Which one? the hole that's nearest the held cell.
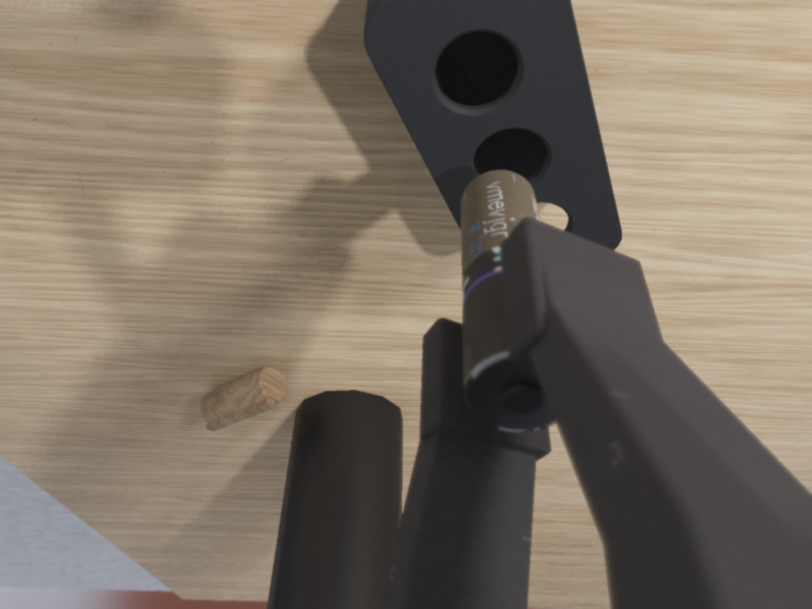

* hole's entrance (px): (510, 162)
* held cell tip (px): (497, 203)
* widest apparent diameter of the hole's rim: 75 px
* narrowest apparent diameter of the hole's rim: 58 px
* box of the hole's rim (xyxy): [473, 130, 547, 190]
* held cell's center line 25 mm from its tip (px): (504, 258)
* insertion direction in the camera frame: [0.01, -0.79, 0.62]
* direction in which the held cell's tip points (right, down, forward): [0.07, -0.60, 0.80]
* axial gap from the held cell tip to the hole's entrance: 16.6 mm
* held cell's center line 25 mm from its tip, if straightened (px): (507, 280)
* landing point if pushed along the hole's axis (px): (492, 161)

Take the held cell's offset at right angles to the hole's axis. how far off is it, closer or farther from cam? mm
closer, 1.3 mm

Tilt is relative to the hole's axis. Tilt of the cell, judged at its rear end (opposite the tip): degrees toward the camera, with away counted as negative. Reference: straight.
15°

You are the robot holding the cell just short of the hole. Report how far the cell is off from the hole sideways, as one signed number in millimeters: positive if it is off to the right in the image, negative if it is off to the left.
-4.6 mm
